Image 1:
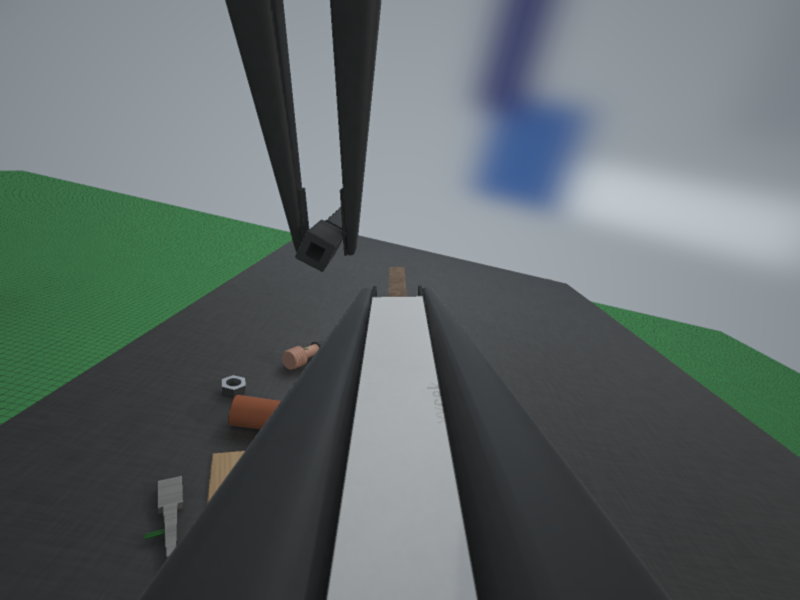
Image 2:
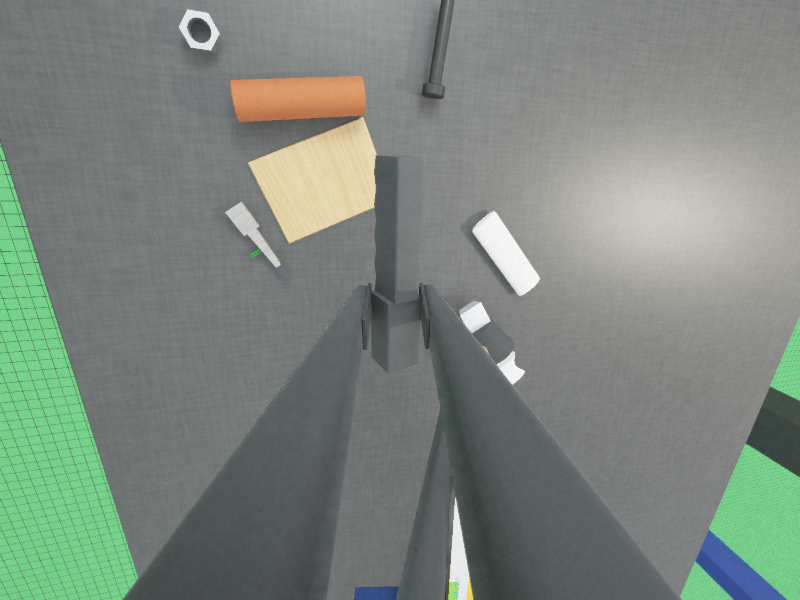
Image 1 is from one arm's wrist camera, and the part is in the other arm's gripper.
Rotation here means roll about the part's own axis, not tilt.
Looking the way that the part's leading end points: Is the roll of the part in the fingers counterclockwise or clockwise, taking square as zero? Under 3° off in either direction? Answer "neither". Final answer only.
counterclockwise
